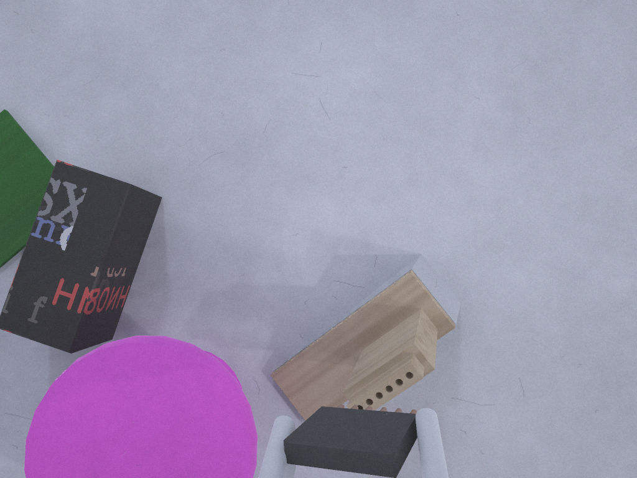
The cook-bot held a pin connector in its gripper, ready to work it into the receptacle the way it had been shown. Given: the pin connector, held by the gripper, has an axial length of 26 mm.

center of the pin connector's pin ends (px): x=376, y=409
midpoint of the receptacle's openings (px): x=383, y=392
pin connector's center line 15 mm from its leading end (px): x=356, y=435
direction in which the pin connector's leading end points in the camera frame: [0.39, -0.03, 0.92]
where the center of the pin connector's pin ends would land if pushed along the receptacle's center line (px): x=387, y=374
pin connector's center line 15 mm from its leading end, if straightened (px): x=366, y=443
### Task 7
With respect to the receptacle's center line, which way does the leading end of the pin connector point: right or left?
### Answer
right
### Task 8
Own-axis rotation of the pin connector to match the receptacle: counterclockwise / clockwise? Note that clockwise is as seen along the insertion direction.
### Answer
counterclockwise
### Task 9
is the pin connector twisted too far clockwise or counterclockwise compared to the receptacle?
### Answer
clockwise
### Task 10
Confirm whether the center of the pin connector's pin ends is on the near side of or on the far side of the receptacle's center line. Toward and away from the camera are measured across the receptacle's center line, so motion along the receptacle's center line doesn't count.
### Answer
near side
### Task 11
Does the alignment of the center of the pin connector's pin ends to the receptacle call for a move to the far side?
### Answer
yes
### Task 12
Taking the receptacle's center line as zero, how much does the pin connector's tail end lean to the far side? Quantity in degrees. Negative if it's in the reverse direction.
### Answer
-3
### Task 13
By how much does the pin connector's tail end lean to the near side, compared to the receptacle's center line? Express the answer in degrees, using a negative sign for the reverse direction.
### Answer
3
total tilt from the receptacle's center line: 10°
